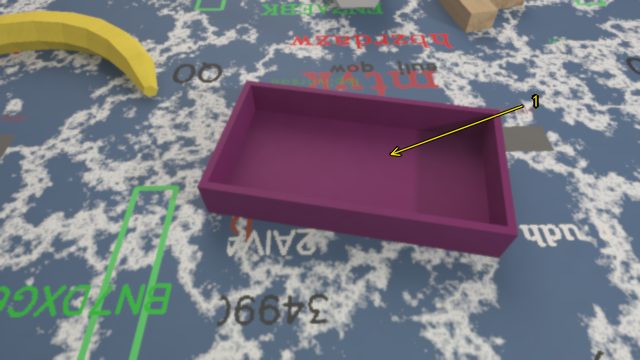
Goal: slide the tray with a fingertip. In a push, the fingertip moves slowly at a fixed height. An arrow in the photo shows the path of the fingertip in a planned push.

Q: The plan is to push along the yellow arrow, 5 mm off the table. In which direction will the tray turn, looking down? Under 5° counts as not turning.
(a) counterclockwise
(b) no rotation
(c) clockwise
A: c
